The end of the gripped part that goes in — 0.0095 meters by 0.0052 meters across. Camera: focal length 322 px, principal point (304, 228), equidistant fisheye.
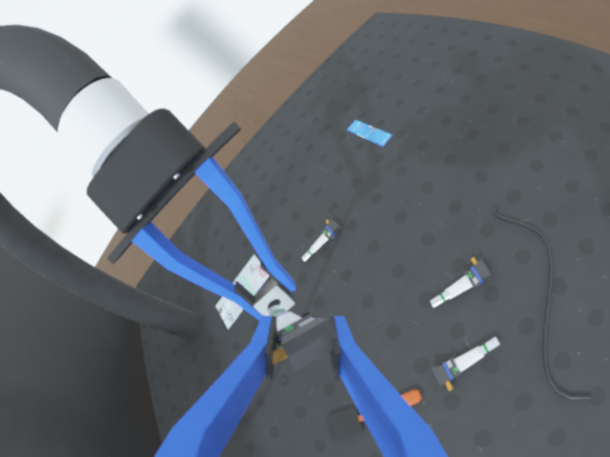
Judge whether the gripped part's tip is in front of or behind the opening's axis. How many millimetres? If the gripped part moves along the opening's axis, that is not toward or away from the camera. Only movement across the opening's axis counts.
8 mm in front

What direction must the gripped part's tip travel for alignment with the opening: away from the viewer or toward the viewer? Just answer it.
away

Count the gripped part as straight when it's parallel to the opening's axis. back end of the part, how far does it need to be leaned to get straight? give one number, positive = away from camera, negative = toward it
+14°

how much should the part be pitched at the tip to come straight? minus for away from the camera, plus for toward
+14°

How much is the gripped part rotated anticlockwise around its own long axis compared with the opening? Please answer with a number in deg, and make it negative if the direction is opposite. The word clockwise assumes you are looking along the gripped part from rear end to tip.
-19

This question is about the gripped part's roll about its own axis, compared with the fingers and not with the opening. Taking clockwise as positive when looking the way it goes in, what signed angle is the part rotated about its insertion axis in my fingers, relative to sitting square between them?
-26°

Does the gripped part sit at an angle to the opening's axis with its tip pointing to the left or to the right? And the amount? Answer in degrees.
13 deg left

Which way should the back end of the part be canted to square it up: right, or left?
It should be canted left.

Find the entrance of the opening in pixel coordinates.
(274, 304)

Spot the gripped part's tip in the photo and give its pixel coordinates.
(273, 310)

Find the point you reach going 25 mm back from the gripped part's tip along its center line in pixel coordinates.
(284, 320)

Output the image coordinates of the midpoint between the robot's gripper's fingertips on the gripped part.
(303, 329)

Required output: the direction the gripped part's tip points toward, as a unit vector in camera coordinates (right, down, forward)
[-0.30, 0.05, 0.95]

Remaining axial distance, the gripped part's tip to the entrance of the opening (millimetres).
26 mm

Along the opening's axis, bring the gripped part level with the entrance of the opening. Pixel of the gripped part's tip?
(274, 294)

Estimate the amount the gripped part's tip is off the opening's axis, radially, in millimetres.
8
